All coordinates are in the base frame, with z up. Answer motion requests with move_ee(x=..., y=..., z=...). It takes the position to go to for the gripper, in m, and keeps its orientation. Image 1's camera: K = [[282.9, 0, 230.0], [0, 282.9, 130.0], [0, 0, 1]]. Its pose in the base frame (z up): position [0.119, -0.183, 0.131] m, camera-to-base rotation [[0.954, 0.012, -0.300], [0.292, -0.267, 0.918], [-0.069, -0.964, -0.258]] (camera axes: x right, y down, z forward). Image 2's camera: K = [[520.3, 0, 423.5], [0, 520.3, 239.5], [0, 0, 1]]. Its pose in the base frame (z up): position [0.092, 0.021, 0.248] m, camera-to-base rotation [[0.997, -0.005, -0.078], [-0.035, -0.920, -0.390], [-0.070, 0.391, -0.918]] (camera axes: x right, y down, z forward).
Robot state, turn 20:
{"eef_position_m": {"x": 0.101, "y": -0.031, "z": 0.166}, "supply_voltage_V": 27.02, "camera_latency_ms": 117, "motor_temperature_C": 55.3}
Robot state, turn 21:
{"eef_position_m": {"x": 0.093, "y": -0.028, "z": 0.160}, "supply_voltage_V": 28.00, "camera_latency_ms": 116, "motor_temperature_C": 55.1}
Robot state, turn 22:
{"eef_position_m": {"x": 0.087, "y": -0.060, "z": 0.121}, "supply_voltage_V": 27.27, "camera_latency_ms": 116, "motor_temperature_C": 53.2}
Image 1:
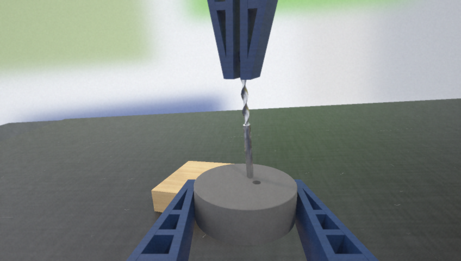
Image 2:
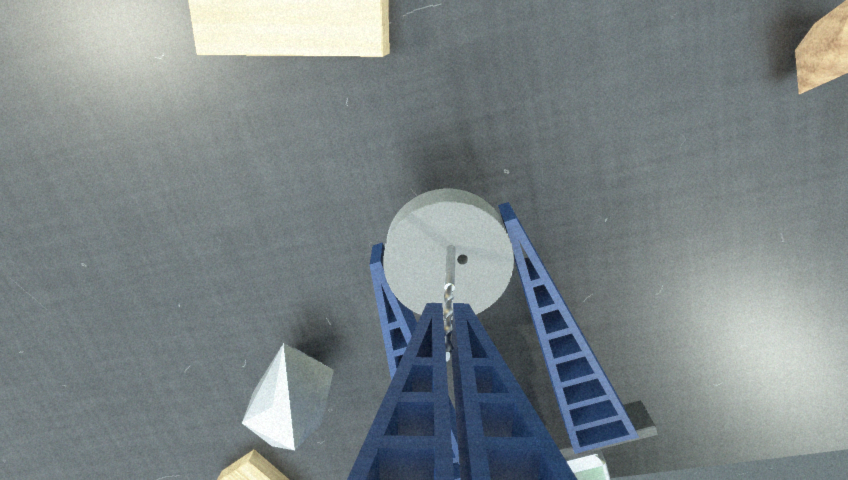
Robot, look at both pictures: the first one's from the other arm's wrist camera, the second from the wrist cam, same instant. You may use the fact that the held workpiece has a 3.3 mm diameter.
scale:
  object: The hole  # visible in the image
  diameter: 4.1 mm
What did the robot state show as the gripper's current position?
{"x": 0.087, "y": -0.060, "z": 0.121}

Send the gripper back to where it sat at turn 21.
move_ee(x=0.093, y=-0.028, z=0.160)

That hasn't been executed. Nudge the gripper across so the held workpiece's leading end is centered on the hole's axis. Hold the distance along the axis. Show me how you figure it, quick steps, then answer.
Now at {"x": 0.087, "y": -0.060, "z": 0.121}
Move by {"x": 0.004, "y": -0.005, "z": 0.000}
x: 0.087 + 0.004 = 0.091
y: -0.060 - 0.005 = -0.065
z: 0.121 + 0.000 = 0.121
So: move_ee(x=0.091, y=-0.065, z=0.121)
